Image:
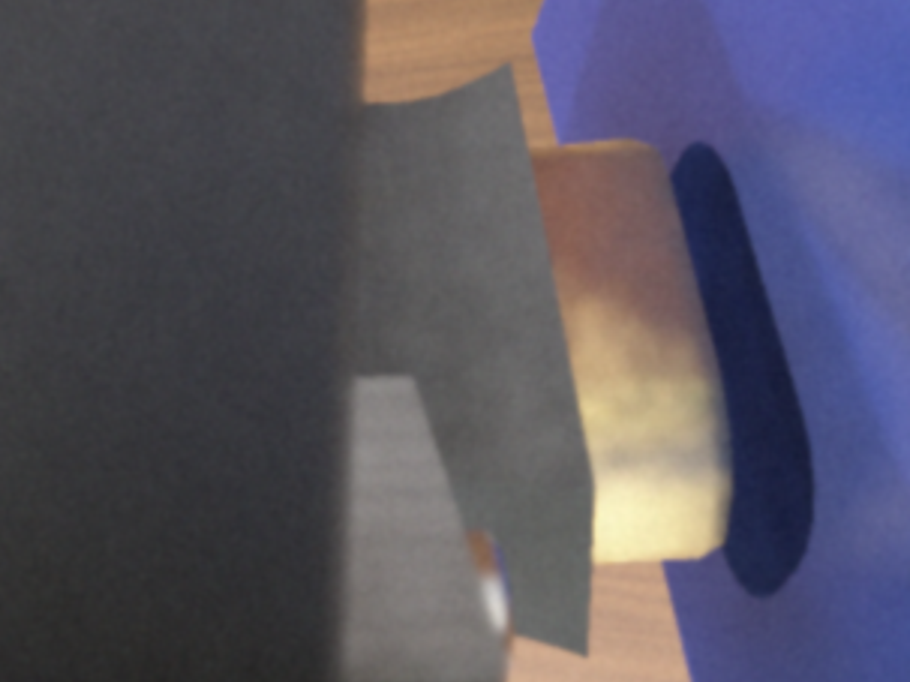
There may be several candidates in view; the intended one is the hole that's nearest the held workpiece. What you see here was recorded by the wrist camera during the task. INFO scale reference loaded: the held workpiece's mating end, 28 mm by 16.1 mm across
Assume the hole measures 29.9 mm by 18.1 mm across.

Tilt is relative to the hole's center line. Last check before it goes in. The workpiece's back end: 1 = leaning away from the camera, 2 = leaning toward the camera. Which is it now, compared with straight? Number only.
1
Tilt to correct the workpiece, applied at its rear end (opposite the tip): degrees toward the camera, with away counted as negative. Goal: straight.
11°
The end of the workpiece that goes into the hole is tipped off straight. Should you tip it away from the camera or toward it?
away
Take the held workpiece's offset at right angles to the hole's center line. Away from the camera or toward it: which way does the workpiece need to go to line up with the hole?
away
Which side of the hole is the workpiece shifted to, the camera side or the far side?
The camera side, 2 mm.
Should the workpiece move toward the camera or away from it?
away
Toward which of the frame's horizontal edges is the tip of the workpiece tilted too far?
Toward the top edge
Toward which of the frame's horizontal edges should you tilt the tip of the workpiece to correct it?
Toward the bottom edge
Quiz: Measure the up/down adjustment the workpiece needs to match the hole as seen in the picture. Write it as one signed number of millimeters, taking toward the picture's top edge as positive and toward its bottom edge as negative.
-2 mm
